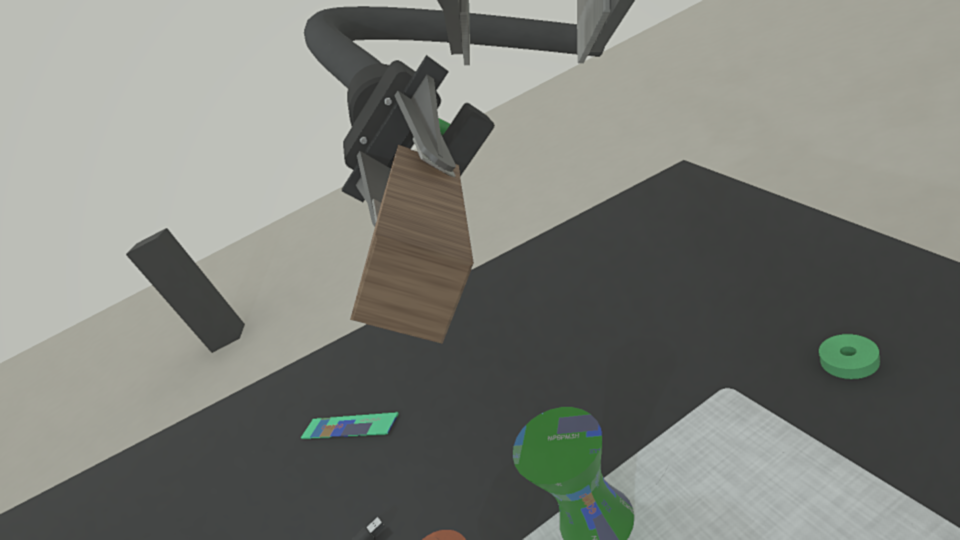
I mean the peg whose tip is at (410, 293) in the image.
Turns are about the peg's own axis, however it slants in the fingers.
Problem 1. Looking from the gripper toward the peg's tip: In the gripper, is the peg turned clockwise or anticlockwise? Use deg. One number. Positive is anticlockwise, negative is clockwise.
-16
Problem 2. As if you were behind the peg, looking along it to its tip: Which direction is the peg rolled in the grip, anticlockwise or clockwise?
clockwise
